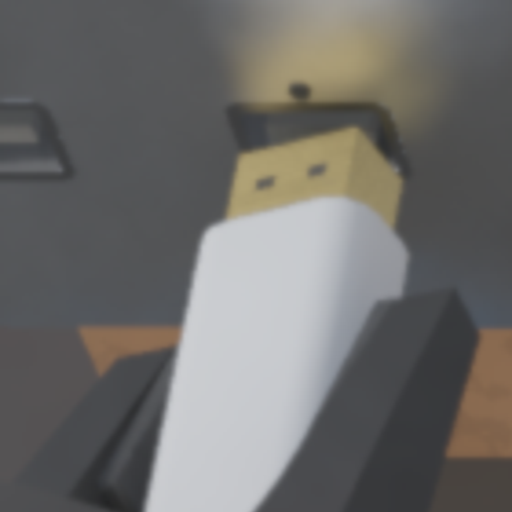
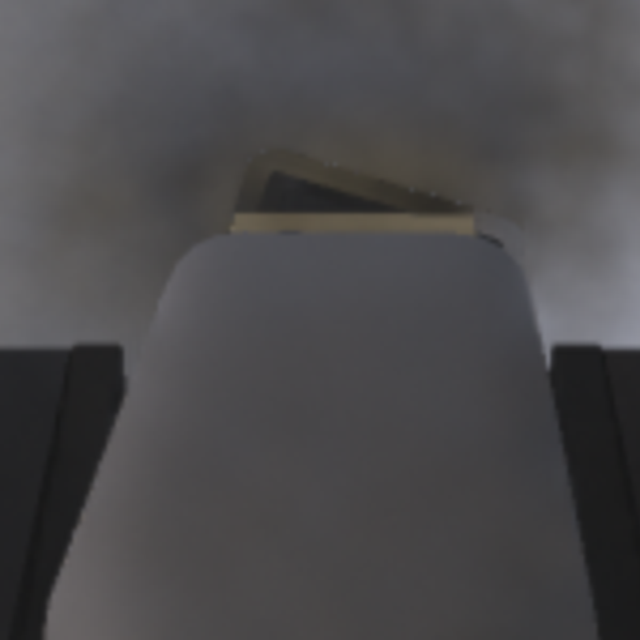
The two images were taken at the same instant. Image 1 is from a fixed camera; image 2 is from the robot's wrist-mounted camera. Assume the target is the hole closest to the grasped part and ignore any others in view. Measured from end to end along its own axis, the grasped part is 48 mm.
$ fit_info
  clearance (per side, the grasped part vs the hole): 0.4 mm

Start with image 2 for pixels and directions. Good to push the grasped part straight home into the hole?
Not yet. Roll the grasped part 18° clockwise, as seen from its back end. Then slide it straight in.
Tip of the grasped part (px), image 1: (321, 166)
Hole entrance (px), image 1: (319, 141)
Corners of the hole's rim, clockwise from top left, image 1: (237, 110), (378, 110), (399, 172), (261, 172)
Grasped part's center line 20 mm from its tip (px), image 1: (287, 344)
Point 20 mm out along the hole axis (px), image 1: (277, 319)
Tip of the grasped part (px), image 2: (353, 286)
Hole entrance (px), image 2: (363, 280)
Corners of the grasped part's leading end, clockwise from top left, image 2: (235, 211), (472, 213), (470, 361), (237, 358)
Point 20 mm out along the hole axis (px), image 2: (368, 422)
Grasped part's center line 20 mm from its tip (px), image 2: (342, 432)
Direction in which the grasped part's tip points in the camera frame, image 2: [0.03, -0.23, 0.97]
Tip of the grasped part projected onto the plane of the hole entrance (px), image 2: (353, 271)
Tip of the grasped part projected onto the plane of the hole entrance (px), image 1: (326, 144)
